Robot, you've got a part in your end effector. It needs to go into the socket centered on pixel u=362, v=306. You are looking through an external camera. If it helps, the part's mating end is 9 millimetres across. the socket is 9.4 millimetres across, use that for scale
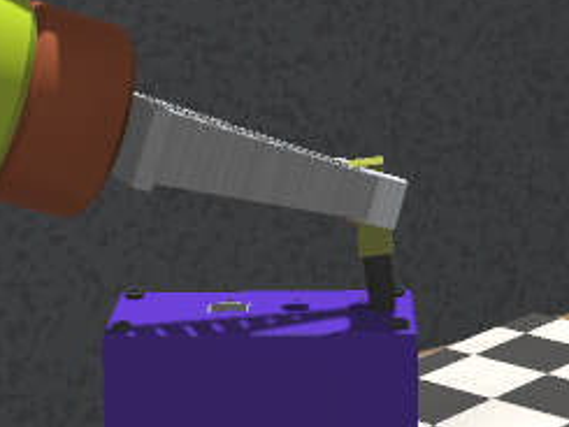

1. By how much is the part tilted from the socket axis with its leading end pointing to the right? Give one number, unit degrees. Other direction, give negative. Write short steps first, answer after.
Leading end at [383, 307]
30 mm back along its center line: [372, 218]
If it were straight, that would be at [381, 218]
The difference has a component of 9.2 px to the left
At about 3.05 px/mm, that's 9.2 / 3.05 = 3.0 mm
Its tail end leans asin(3.0 / 30) = 6° that way, so its leading end points to the right
Answer: 6
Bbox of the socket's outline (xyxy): [348, 302, 376, 310]
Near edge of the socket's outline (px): [362, 310]
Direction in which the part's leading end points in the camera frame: [0.12, 0.99, 0.08]

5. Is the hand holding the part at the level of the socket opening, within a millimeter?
Yes
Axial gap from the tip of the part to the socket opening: 0.6 mm
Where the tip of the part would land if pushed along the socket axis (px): [383, 309]
